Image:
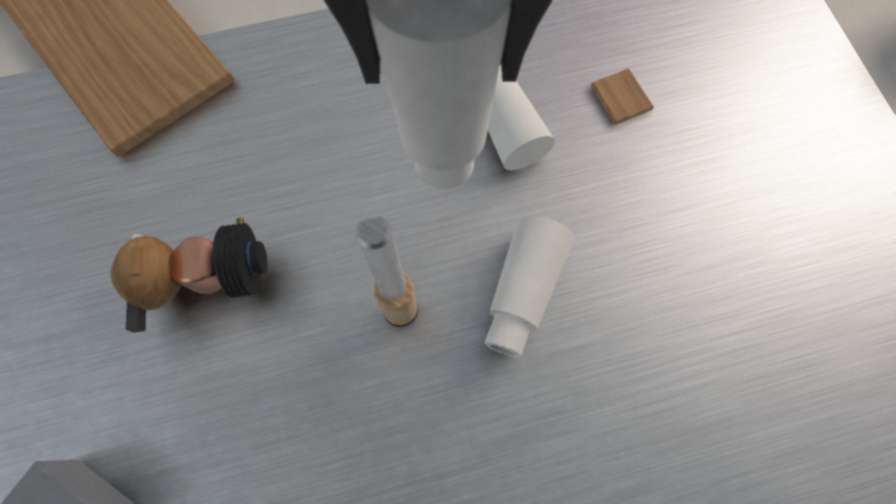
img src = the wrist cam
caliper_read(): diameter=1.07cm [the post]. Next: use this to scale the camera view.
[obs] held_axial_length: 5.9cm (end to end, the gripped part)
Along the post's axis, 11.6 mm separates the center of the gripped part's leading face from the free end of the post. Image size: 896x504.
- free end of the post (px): (372, 230)
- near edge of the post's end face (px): (374, 243)

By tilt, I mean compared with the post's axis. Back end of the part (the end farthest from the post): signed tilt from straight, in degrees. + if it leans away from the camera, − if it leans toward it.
5°
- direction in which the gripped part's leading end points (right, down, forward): [0.01, 0.41, 0.91]
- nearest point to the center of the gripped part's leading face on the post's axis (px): (367, 215)
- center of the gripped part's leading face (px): (444, 164)
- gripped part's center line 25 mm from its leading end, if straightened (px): (444, 114)
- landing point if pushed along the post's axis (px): (444, 182)

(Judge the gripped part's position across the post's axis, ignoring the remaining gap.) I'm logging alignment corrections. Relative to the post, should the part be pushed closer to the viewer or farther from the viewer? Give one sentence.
It should be pushed closer to the viewer.

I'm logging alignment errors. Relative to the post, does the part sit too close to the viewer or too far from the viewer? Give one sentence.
It sits too far from the viewer.
